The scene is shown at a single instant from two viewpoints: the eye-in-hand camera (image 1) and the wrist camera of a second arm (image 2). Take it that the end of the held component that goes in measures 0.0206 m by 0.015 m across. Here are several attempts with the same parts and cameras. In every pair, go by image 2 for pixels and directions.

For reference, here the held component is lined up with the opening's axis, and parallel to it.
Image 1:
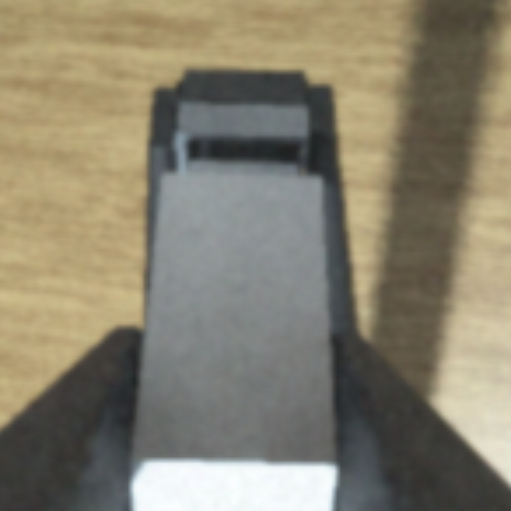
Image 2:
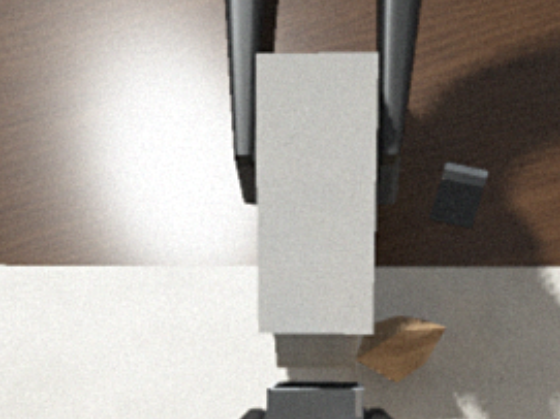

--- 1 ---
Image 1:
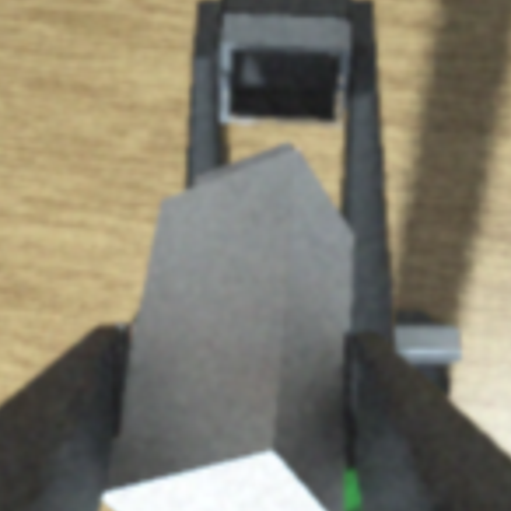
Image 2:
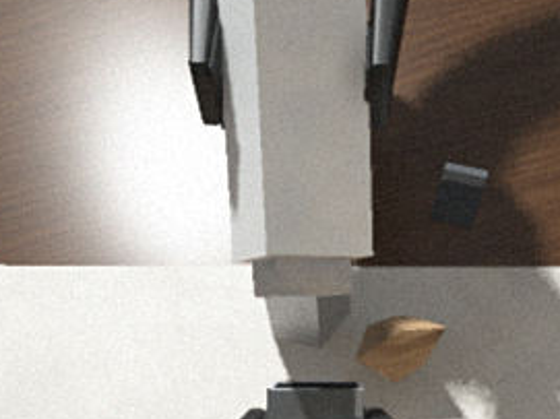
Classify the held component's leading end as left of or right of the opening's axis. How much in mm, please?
4 mm left
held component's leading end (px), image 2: (302, 296)
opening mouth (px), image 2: (316, 384)
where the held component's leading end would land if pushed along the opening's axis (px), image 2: (302, 387)

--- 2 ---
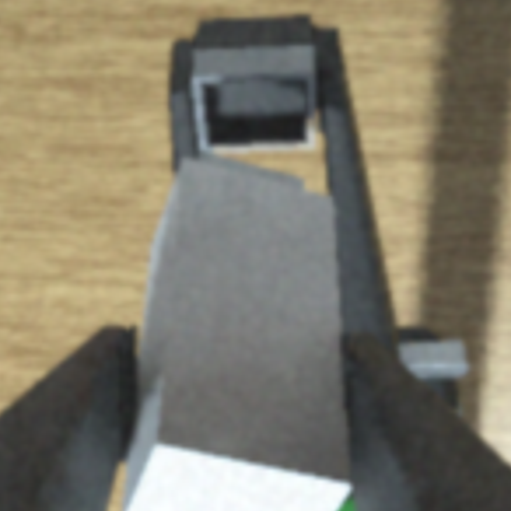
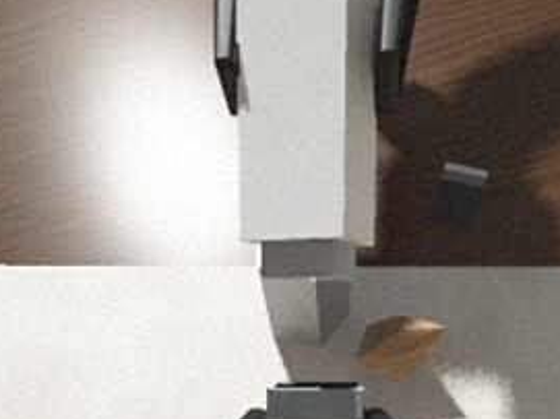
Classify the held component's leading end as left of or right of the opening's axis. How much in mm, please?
2 mm left
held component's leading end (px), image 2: (308, 278)
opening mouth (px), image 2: (316, 384)
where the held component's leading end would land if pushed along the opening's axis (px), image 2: (307, 384)
